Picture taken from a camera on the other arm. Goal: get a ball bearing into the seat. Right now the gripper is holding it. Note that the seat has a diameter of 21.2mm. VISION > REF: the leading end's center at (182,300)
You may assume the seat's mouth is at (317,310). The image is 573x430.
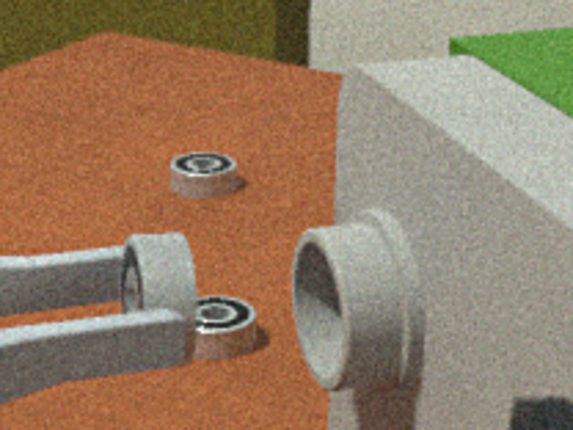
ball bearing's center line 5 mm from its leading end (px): (150,301)
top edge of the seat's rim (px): (308,242)
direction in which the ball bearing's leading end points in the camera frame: [0.97, -0.04, 0.22]
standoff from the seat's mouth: 19.9 mm
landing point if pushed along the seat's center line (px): (304,284)
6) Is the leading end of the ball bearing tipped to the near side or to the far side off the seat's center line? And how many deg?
1° to the near side
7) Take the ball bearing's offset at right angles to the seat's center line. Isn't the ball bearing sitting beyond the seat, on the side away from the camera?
Yes
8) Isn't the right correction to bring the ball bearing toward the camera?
Yes
